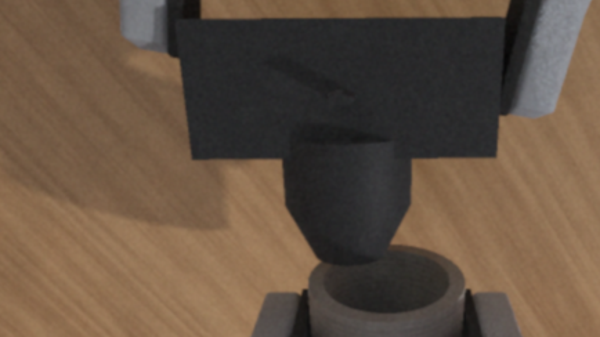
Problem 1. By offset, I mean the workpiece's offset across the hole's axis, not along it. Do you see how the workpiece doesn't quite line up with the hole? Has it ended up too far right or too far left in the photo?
It's ended up too far left.
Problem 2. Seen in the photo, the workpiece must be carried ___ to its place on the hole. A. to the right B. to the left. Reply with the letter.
A
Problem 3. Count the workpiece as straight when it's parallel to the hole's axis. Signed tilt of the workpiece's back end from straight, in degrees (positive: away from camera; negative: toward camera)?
+8.3°
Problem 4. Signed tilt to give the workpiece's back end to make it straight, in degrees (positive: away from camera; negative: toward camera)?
-8.3°
